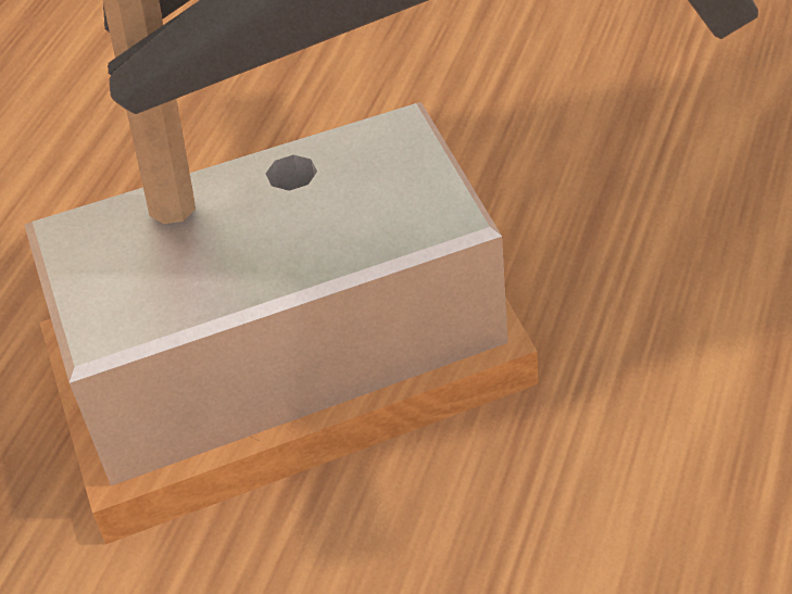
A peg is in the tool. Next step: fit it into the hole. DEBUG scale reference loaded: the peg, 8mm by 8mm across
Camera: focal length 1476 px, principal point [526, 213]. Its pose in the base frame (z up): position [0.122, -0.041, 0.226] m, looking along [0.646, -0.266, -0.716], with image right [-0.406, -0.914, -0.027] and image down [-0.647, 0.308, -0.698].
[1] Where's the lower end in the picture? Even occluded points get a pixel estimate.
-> [172, 207]

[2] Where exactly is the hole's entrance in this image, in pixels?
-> [291, 172]

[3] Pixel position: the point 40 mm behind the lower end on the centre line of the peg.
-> [138, 37]

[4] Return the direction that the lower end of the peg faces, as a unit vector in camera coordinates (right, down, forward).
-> [-0.05, 0.66, 0.75]

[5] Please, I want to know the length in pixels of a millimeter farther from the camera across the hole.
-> 3.8

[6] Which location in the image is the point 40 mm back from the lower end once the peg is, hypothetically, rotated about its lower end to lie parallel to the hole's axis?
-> [121, 29]

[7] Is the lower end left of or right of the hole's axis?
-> left

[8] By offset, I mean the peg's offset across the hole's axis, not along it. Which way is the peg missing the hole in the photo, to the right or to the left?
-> It's missing it to the left.

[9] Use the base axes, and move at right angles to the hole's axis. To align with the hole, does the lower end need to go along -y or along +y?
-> -y

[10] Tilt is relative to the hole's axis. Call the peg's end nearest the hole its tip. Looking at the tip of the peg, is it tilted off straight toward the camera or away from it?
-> Away

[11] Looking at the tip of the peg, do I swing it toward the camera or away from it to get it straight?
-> Toward

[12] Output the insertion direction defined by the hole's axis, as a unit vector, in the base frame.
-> [0.00, 0.00, -1.00]

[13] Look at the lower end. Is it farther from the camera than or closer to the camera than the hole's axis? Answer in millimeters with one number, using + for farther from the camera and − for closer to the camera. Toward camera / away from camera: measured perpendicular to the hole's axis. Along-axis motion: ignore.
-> -3

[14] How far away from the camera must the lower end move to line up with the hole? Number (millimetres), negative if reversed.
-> +3

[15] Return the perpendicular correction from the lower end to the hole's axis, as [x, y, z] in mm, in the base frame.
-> [-0.1, -22.0, 0.0]

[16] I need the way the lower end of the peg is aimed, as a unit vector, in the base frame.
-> [0.07, 0.05, -1.00]

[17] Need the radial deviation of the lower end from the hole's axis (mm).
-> 22 mm

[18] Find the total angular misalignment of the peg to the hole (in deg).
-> 5 degrees
